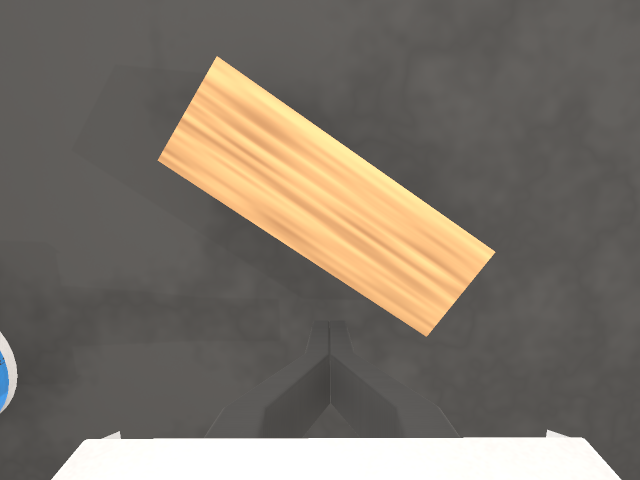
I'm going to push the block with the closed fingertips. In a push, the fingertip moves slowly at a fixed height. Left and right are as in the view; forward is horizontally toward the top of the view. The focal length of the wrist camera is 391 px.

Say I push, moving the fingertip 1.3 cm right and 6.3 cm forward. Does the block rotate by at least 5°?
Yes
